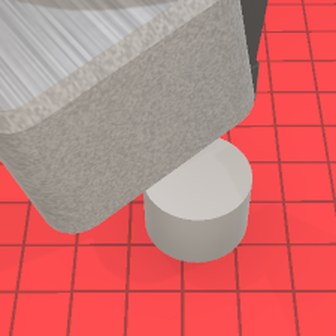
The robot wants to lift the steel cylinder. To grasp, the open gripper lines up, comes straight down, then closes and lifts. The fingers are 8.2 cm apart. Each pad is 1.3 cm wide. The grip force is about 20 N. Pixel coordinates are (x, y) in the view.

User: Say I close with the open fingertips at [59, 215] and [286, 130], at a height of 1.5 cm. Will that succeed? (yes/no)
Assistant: yes
